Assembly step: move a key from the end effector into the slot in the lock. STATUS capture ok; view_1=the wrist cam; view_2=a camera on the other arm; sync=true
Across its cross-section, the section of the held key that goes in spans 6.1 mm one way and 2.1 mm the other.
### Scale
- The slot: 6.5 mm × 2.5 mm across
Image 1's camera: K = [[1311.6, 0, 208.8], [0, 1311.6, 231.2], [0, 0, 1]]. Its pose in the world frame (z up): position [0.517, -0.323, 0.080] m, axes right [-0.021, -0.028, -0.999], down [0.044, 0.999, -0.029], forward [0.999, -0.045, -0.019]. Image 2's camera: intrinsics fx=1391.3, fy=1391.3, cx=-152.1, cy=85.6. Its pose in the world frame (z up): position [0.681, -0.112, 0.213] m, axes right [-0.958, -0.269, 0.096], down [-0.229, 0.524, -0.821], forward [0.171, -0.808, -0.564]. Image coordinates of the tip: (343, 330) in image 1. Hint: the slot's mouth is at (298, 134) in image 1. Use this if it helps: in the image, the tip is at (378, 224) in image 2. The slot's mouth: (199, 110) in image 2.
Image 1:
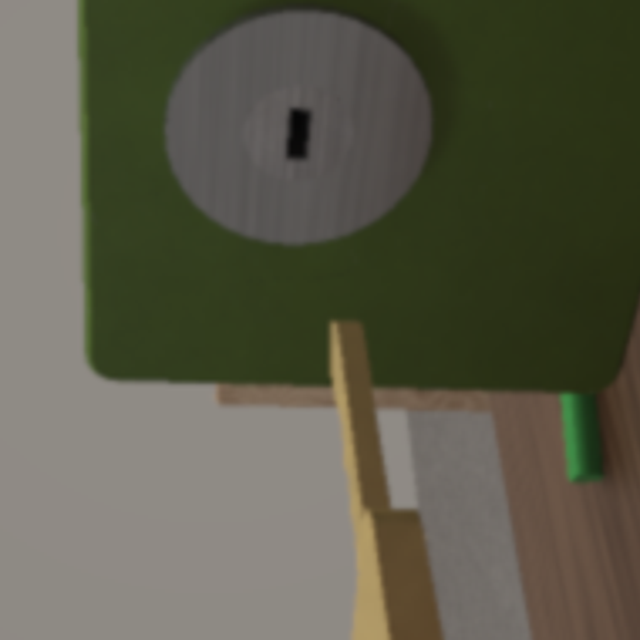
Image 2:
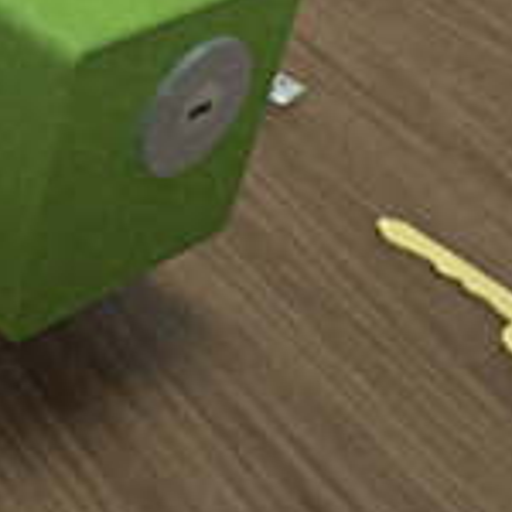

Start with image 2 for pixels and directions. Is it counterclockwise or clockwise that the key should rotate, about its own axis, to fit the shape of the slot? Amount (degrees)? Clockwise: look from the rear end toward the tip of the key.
2° clockwise
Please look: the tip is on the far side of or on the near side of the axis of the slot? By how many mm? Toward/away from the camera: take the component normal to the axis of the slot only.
3.1 mm to the far side
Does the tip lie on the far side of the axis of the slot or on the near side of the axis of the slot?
far side
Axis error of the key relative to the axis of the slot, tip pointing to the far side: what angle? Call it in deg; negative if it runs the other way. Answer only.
0
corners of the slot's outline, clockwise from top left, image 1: (289, 108), (311, 108), (307, 159), (285, 158)
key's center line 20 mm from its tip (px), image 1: (368, 502)
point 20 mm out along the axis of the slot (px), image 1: (310, 234)
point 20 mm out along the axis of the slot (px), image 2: (285, 166)
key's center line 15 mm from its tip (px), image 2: (454, 275)
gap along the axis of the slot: 38.5 mm
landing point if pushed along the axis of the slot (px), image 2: (207, 112)
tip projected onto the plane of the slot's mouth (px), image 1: (313, 112)
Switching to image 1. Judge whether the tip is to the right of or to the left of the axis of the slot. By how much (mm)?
2.0 mm right
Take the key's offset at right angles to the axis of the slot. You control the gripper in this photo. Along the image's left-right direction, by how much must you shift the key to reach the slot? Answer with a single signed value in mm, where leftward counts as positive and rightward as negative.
+2.0 mm
